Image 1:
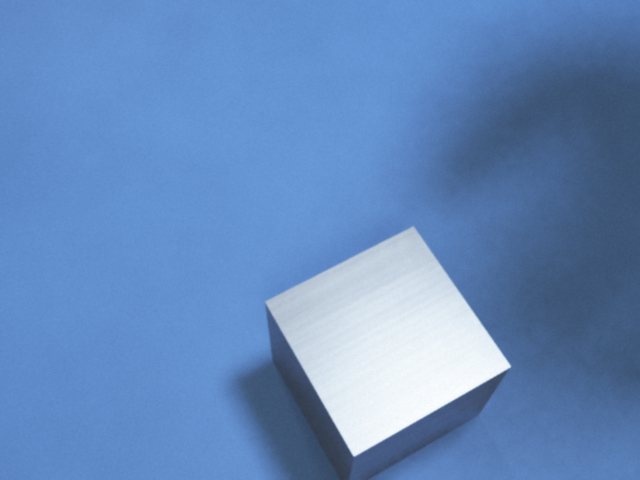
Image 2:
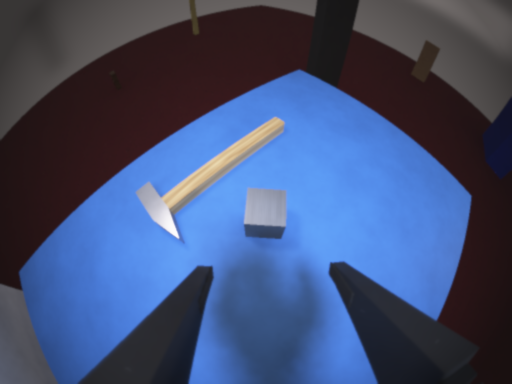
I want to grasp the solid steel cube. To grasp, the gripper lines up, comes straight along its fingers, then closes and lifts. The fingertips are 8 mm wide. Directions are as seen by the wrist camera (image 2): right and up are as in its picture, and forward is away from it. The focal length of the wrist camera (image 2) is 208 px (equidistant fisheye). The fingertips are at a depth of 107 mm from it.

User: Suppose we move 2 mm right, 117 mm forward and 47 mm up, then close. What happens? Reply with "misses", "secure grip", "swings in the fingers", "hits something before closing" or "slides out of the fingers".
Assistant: misses

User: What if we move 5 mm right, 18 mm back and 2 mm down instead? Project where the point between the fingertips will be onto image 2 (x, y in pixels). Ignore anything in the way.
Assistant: (286, 288)

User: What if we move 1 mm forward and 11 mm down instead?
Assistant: (272, 288)
